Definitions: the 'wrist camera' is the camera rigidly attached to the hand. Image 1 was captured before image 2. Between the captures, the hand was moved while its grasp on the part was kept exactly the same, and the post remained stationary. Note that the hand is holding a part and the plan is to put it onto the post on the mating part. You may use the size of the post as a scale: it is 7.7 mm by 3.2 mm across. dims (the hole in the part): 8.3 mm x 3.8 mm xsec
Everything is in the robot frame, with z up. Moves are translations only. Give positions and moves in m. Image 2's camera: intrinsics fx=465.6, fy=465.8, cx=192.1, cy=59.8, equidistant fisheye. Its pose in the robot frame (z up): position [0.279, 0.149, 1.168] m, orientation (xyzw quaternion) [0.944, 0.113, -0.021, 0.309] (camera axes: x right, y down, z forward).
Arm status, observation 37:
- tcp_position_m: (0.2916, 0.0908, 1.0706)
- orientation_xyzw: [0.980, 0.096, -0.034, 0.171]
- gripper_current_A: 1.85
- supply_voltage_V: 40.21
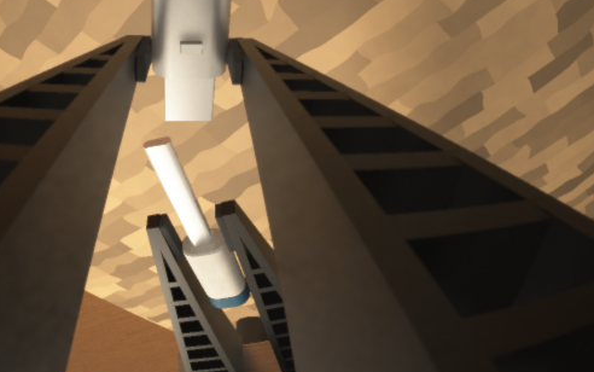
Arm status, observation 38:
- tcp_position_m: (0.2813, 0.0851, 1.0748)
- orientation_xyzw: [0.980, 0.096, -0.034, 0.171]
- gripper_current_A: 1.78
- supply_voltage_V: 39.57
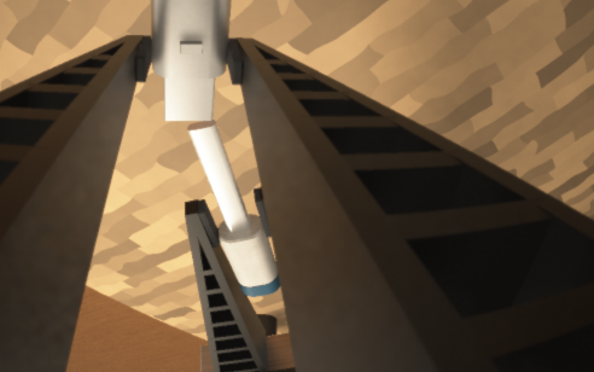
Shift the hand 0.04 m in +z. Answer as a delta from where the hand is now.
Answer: (0.0000, 0.0000, 0.0400)
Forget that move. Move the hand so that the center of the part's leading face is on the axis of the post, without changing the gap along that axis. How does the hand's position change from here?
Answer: (0.0020, 0.0011, 0.0003)
